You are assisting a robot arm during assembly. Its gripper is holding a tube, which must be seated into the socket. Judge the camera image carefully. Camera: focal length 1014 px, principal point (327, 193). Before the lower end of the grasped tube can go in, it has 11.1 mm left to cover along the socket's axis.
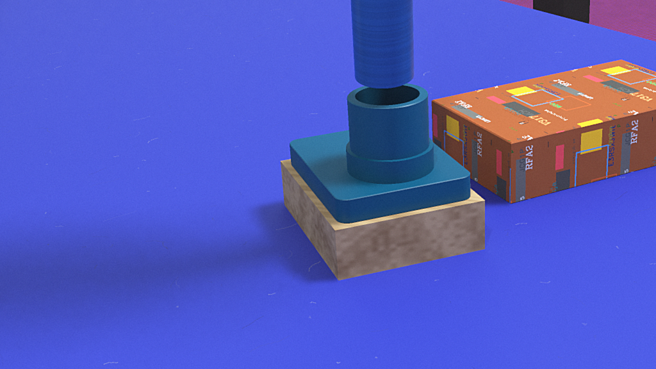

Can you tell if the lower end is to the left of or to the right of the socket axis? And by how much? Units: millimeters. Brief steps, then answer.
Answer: Lower end at (384, 75), socket at (387, 94)
Gap along the axis ≈ 11.1 mm
Pushed straight in, it lands at (385, 97)
Its miss has a component of 1.9 px left
Scale that way ≈ 2.12 px/mm
Offset = 1.9 / 2.12 = 0.9 mm
Answer: 0.9 mm left
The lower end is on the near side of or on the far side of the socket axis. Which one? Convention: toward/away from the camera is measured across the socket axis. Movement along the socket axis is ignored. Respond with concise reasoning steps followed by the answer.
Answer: Lower end at (384, 75), socket at (387, 94)
Gap along the axis ≈ 11.1 mm
Pushed straight in, it lands at (385, 97)
Its miss has a component of 2.9 px to the near side
Scale that way ≈ 0.67 px/mm
Offset = 2.9 / 0.67 = 4.3 mm
Answer: Near side
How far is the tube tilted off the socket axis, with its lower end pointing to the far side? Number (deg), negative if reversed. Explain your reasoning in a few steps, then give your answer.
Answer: Lower end at (384, 75)
30 mm back along its center line: (382, 14)
If it were straight, that would be at (381, 11)
The difference has a component of 2.4 px to the near side
At about 0.54 px/mm, that's 2.4 / 0.54 = 4.4 mm
Its rear end leans asin(4.4 / 30) = 8° that way, so its lower end points to the far side
Answer: 8
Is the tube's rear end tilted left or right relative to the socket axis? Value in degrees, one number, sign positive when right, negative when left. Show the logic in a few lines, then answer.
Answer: Lower end at (384, 75)
30 mm back along its center line: (382, 14)
If it were straight, that would be at (381, 11)
The difference has a component of 0.5 px right
At about 2.21 px/mm, that's 0.5 / 2.21 = 0.2 mm
Its rear end leans asin(0.2 / 30) = 0° that way
Answer: 0
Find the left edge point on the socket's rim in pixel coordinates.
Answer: (355, 96)
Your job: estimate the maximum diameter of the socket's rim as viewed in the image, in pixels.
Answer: 65
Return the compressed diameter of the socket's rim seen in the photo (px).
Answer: 21
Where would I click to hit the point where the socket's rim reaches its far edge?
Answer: (386, 84)
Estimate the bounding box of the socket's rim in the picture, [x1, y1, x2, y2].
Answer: [355, 84, 419, 105]
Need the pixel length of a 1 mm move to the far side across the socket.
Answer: 0.7
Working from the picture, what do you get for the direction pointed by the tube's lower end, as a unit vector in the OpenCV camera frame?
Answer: [0.06, 0.84, 0.54]
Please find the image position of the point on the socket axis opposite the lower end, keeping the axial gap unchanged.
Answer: (386, 72)
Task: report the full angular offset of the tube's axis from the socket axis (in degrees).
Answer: 9
